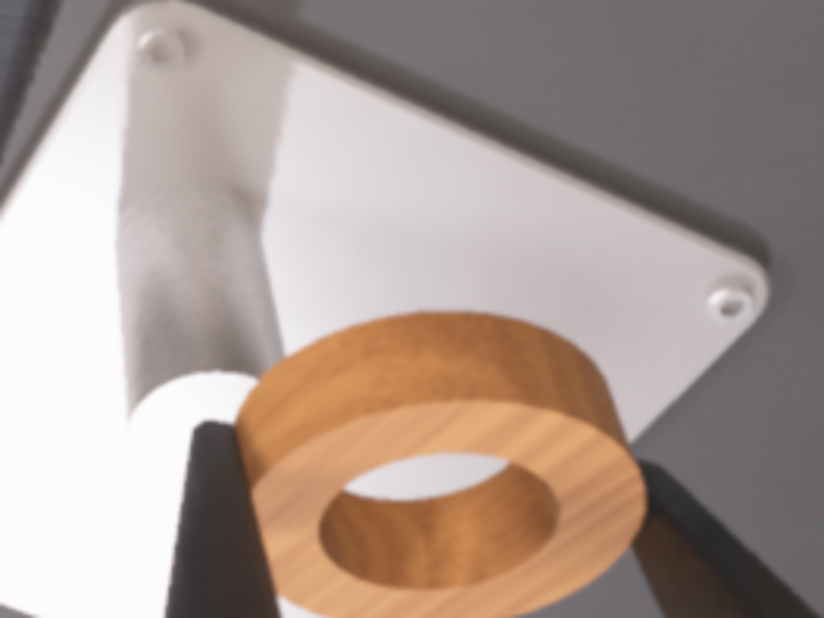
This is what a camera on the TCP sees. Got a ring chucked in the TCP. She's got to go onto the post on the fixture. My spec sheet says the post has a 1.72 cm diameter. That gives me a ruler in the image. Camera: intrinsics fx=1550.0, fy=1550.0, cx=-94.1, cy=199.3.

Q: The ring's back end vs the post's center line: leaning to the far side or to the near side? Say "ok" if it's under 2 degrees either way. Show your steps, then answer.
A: If it were straight, the ring would be seen about 44° from end-on
It's seen about 53° from end-on
Its back end leans 53 - 44 = 9° to the far side, so its leading end points to the near side
=> Far side
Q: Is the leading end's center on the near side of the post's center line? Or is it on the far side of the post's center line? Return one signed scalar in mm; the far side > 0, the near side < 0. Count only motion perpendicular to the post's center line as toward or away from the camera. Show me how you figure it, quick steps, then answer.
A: Leading end at (416, 433), post at (214, 439)
Gap along the axis ≈ 17.5 mm
Pushed straight on, it lands at (377, 304)
Its miss has a component of 104.7 px to the near side
Scale that way ≈ 7.93 px/mm
Offset = 104.7 / 7.93 = 13.2 mm
=> -13.2
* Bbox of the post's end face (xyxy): [127, 374, 302, 501]
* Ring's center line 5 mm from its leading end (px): (427, 482)
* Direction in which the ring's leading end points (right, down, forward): [0.06, -0.68, 0.73]
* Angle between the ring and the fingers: 17 degrees
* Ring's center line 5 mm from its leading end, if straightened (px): (428, 475)
